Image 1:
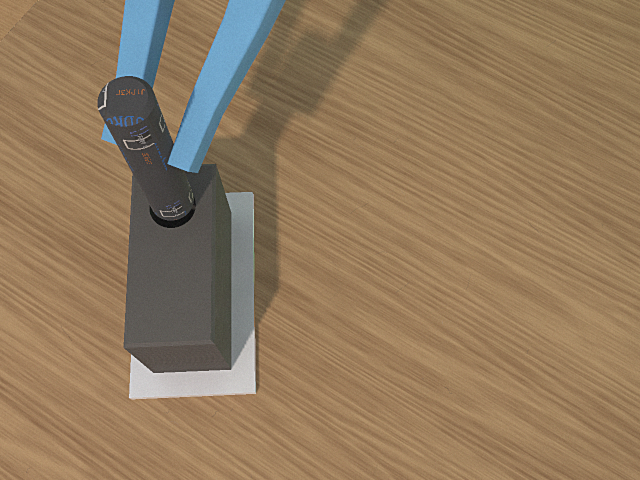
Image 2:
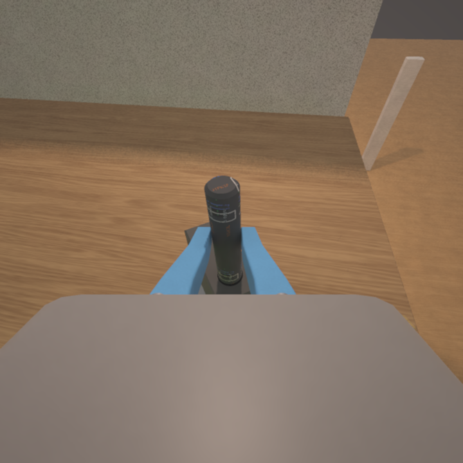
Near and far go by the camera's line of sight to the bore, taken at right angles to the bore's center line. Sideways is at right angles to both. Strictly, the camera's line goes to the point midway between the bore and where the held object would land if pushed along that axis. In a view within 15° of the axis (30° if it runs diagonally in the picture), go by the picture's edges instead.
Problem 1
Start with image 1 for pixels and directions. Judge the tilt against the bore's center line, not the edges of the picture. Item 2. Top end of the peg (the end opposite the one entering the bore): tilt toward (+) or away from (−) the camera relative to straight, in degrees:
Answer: 2°
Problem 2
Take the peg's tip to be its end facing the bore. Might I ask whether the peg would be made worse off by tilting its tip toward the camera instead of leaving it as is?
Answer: No
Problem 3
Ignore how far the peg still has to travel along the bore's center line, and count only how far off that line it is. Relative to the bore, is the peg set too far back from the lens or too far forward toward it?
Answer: Too far back from the lens, 0.8 mm.
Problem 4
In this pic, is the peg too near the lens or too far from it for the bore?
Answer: Too far
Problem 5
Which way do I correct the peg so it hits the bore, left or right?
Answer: left
